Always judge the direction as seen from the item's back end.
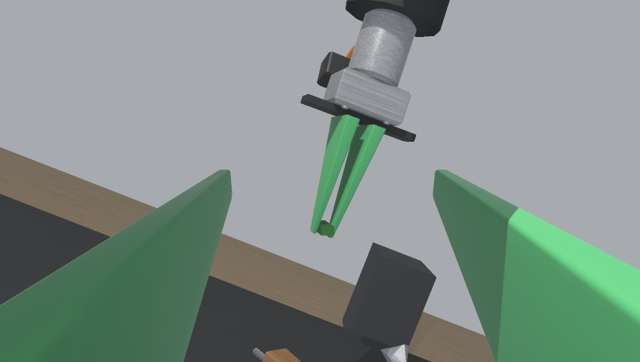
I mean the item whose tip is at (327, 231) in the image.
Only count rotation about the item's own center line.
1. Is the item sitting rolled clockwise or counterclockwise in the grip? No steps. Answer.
clockwise
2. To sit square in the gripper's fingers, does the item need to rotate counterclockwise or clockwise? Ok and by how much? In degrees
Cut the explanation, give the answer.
17° counterclockwise
